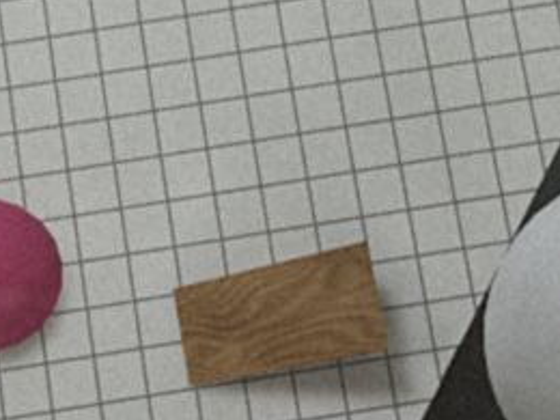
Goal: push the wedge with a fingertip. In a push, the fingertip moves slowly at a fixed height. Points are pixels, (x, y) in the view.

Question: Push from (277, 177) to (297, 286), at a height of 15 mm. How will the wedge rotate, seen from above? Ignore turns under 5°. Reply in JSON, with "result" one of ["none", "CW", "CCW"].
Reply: {"result": "none"}
